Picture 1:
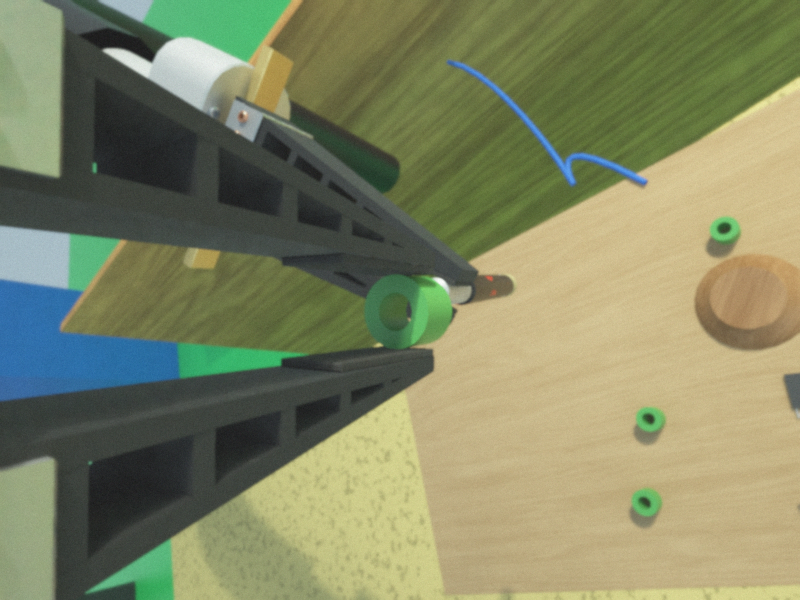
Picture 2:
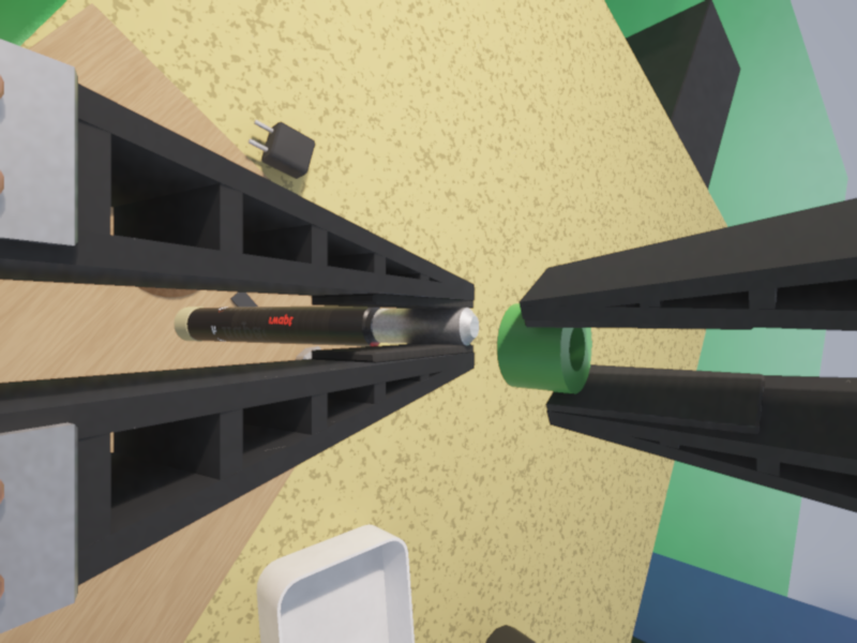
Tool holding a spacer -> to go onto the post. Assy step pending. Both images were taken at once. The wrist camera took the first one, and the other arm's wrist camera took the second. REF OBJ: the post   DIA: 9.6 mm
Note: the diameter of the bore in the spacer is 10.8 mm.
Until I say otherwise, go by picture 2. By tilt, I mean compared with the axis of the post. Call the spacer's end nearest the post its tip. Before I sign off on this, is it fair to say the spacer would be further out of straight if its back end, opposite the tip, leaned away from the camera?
No
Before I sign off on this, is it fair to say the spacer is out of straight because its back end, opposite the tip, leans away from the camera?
No
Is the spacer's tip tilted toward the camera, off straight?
No.
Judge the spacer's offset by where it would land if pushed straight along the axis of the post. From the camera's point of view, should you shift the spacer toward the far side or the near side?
The near side
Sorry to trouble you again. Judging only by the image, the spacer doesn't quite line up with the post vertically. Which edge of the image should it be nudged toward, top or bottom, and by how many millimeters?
Top, 4.5 mm
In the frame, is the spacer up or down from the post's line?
It's down from the line in the frame.
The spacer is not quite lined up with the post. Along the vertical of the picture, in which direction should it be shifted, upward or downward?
Upward
